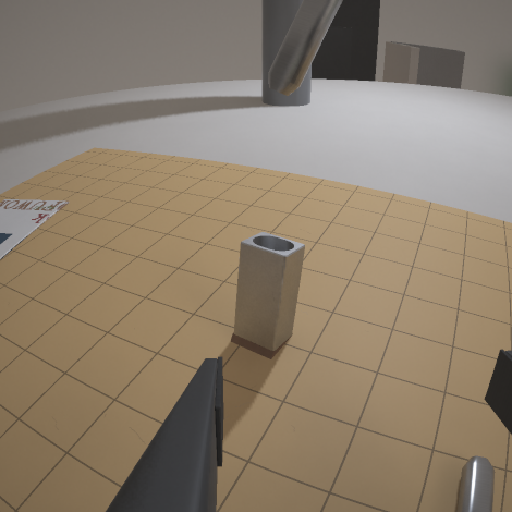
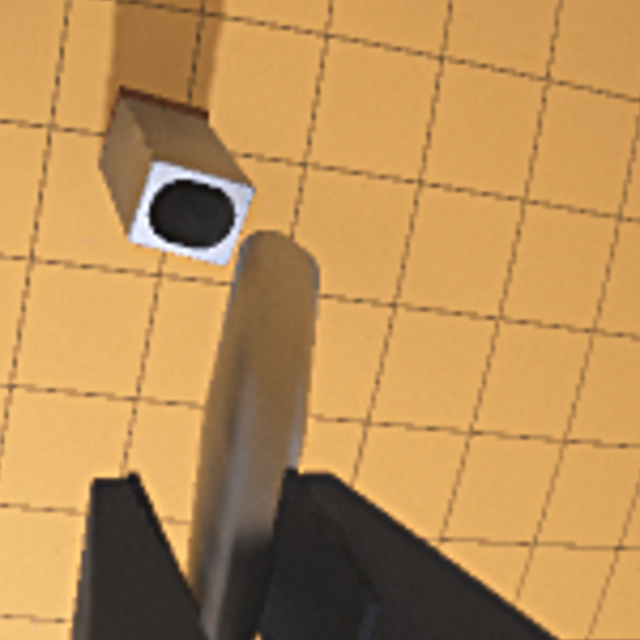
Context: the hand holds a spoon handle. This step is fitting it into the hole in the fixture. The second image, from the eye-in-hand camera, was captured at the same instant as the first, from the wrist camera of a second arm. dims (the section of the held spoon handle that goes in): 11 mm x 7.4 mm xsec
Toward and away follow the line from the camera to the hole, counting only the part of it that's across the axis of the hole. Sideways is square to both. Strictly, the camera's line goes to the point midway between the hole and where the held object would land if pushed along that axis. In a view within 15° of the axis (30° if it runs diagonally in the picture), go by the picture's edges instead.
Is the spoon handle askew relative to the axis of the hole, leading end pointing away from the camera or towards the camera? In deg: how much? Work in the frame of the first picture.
away, 0.4 degrees

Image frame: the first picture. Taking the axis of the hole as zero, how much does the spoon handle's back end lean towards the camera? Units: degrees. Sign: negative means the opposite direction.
0.4

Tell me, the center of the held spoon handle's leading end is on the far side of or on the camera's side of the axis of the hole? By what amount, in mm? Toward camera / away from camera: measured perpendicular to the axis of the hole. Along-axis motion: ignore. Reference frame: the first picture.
camera's side, 15.2 mm

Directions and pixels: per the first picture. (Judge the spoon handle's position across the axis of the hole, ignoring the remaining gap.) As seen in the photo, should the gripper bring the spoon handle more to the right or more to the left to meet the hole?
It should bring it more to the right.

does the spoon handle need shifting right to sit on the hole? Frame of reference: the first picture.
yes

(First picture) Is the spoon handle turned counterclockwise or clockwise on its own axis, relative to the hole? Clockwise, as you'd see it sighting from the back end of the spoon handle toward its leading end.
clockwise

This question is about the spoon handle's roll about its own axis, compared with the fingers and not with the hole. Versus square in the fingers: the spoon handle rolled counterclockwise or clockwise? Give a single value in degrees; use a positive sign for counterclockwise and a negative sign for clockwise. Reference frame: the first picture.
-25.0

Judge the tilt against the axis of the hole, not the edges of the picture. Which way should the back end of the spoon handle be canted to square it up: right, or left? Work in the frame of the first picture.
It should be canted left.

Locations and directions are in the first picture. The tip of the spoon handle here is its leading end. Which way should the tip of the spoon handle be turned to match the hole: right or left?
Right

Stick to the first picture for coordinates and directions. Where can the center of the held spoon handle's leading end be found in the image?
(278, 91)

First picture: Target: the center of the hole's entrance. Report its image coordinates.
(273, 243)

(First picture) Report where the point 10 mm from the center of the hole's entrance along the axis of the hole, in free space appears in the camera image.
(276, 216)

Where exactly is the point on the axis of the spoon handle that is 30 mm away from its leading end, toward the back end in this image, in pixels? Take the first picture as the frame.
(322, 1)

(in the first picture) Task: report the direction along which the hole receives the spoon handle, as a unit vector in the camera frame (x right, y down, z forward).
[-0.10, 0.88, 0.47]

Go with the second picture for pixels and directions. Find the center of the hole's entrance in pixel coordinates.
(192, 214)

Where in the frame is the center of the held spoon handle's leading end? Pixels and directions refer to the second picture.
(280, 251)

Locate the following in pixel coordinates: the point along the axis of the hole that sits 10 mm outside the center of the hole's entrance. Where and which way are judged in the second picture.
(204, 237)

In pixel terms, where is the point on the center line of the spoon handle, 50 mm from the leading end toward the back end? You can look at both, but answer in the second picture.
(243, 489)

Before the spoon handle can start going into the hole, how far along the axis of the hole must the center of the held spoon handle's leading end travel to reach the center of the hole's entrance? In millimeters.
53.1 mm

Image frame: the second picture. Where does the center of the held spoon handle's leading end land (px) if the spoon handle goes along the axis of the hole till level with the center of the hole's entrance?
(196, 126)

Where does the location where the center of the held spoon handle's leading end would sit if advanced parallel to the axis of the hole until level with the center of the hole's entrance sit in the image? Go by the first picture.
(261, 258)

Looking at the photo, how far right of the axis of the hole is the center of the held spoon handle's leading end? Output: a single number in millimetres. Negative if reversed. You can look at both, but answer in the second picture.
8.4

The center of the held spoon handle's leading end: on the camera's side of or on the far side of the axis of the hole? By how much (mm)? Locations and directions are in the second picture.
camera's side, 13.1 mm

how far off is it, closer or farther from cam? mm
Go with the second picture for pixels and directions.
closer, 13.1 mm
